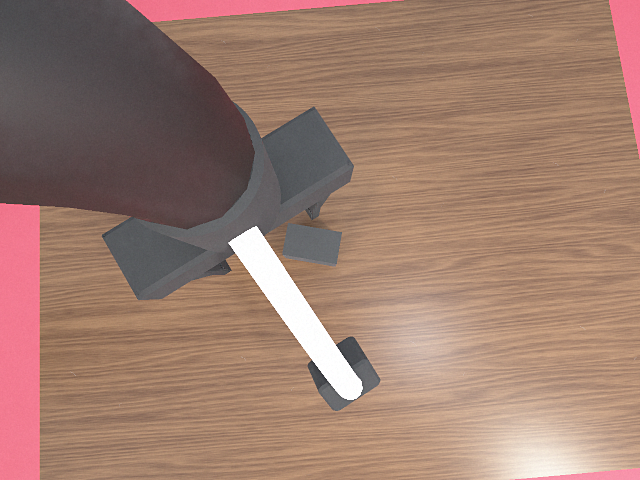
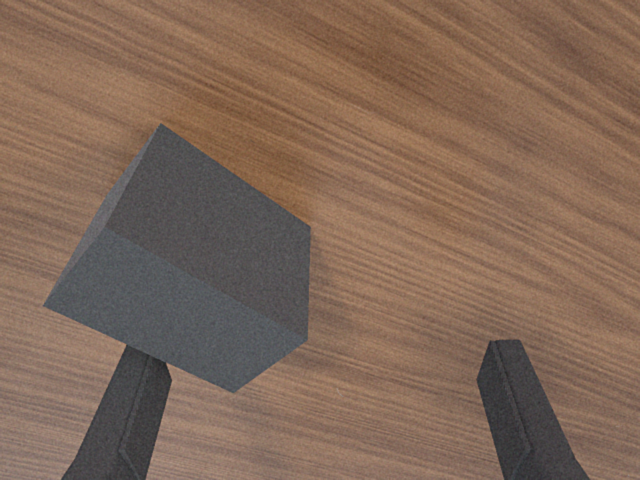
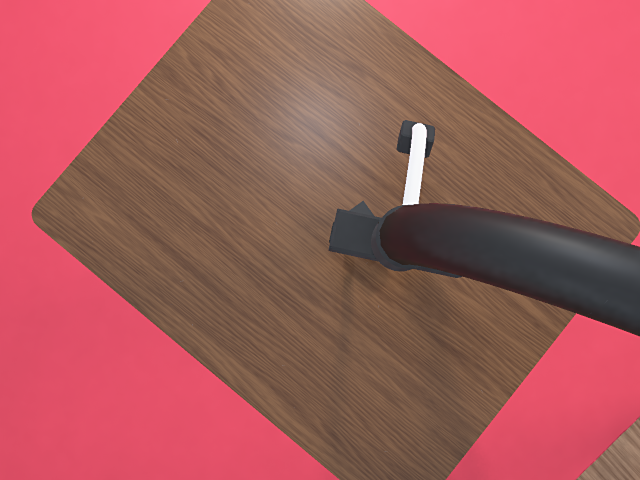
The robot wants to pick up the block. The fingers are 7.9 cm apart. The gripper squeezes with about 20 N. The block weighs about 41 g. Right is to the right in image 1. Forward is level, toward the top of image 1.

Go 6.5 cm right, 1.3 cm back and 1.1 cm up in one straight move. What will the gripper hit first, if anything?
Nothing
